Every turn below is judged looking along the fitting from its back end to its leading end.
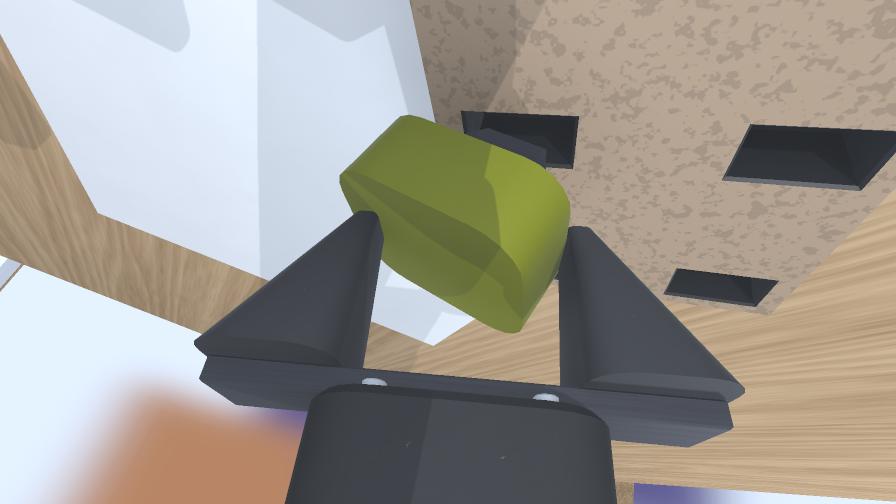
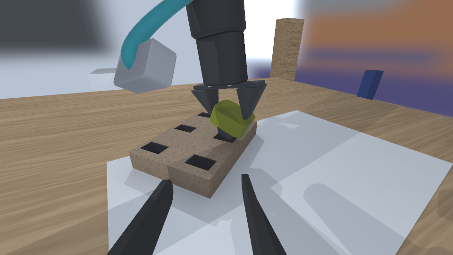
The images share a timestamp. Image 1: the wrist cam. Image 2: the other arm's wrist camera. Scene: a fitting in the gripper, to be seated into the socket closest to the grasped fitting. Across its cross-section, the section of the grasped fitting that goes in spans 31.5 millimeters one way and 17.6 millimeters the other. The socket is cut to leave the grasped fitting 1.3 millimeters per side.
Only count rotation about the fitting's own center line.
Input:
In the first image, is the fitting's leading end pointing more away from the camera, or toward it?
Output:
Away
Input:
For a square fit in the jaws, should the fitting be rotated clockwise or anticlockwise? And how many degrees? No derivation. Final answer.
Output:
Clockwise, 8°
